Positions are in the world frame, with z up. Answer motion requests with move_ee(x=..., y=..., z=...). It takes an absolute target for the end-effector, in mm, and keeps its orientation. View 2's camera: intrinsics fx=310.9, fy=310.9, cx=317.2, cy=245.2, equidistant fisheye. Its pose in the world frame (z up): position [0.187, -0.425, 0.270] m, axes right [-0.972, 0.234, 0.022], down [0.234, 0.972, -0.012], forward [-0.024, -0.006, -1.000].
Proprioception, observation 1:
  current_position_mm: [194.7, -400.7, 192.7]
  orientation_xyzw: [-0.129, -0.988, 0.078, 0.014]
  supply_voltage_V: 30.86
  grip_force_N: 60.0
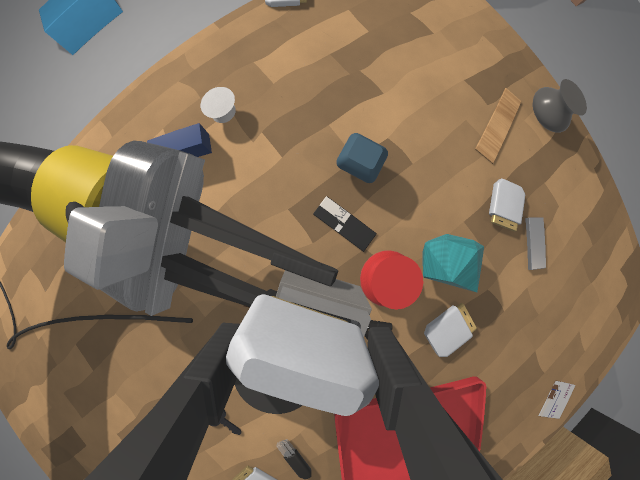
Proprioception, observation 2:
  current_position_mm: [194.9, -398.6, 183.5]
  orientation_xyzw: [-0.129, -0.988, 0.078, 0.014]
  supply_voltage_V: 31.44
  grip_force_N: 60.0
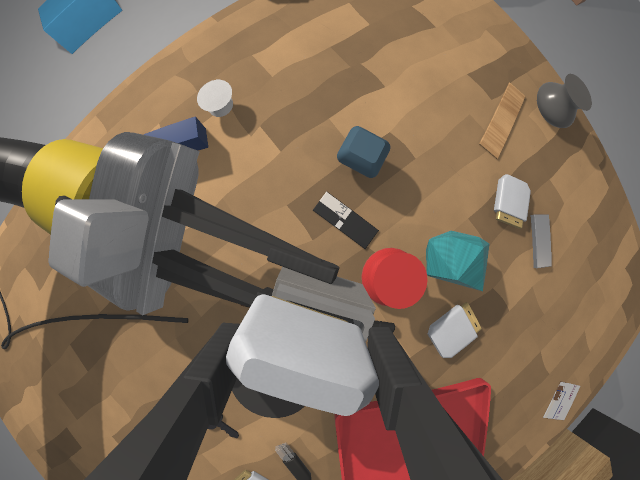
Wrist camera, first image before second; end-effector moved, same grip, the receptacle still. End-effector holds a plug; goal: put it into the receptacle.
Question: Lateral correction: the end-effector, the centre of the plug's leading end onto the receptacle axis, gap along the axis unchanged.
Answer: move_ee(x=190.3, y=-395.2, z=183.2)
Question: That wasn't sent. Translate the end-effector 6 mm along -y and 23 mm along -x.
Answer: move_ee(x=171.9, y=-404.6, z=183.5)
